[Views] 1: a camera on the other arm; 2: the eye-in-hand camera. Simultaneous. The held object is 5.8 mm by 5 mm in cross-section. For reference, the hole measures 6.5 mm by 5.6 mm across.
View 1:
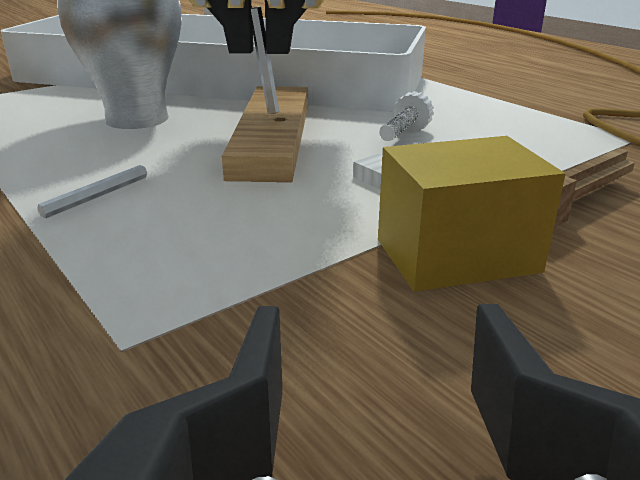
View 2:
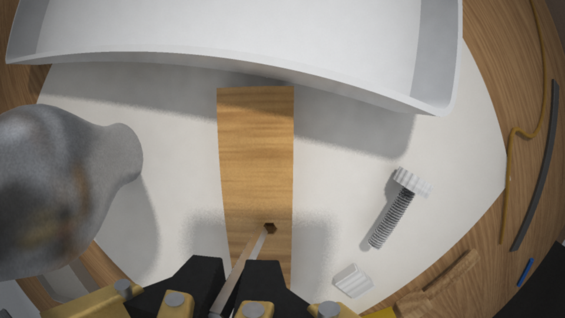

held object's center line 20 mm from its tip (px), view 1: (265, 69)
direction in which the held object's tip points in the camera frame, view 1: [0.14, 0.89, 0.42]
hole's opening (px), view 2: (269, 228)
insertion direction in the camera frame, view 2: [0.00, -0.24, 0.97]
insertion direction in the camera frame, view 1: [0.00, 0.87, 0.49]
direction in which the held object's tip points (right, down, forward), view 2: [0.15, -0.18, 0.97]
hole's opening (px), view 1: (280, 119)
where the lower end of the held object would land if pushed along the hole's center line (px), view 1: (273, 118)
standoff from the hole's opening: 3 mm

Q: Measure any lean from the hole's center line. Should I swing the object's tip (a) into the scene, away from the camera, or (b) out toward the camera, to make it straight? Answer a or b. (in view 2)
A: b

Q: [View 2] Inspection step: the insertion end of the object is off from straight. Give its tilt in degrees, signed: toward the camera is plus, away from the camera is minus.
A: -2°
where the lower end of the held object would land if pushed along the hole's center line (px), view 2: (261, 227)

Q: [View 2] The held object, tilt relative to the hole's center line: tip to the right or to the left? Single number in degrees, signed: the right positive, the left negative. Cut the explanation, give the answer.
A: 9

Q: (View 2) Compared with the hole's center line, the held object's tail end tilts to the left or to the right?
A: left
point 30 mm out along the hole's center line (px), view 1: (278, 54)

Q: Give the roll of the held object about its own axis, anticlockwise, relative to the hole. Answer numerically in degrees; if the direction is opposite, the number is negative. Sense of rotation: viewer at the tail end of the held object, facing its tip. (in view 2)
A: 0
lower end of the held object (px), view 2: (261, 231)
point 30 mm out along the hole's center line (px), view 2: (264, 278)
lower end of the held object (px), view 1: (273, 112)
